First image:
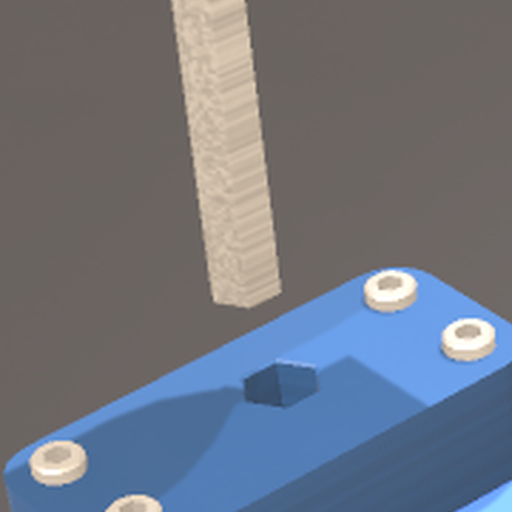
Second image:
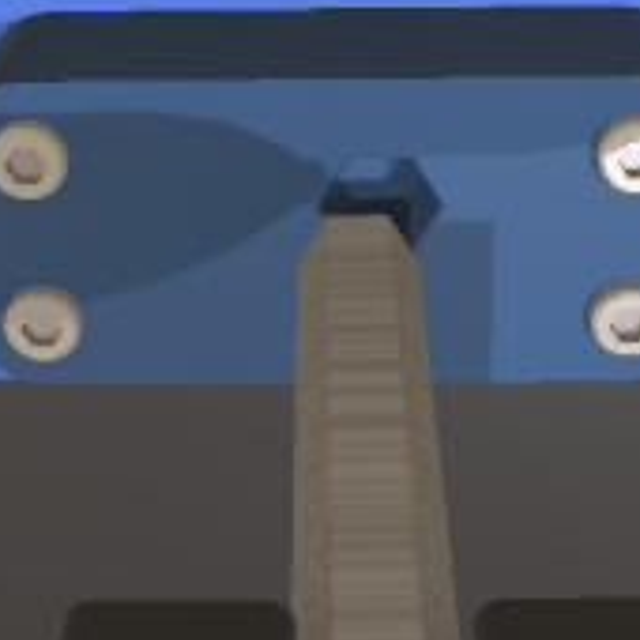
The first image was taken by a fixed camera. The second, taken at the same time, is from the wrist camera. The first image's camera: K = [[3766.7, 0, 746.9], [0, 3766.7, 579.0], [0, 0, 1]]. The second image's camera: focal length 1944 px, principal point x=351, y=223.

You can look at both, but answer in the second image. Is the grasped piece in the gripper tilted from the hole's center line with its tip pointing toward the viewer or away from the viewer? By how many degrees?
1 degree away

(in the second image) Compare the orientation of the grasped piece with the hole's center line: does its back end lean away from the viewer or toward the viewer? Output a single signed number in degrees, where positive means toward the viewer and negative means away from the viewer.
1

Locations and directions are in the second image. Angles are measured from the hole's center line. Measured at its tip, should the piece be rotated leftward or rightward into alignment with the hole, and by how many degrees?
Rightward, 2°

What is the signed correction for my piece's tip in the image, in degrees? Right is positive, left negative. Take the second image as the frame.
2°

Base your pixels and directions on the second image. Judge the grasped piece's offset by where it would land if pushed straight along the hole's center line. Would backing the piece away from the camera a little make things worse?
No

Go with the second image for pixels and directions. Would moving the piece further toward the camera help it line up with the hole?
No
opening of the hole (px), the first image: x=281, y=383
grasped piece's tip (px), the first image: x=245, y=291
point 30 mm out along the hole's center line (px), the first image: x=244, y=129
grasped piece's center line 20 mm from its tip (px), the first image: x=223, y=115
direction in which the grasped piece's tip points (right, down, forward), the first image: [0.03, 0.80, 0.59]
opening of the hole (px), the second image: x=381, y=207
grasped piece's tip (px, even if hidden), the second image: x=357, y=259
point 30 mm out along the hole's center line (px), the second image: x=383, y=437
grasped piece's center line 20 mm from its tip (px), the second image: x=365, y=419
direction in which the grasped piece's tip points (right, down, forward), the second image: [-0.02, -0.42, 0.91]
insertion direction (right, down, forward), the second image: [0.01, -0.44, 0.90]
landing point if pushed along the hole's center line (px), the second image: x=358, y=186
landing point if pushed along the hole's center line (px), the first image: x=259, y=382

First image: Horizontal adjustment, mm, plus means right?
2.2 mm

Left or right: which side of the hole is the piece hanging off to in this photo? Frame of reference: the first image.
left
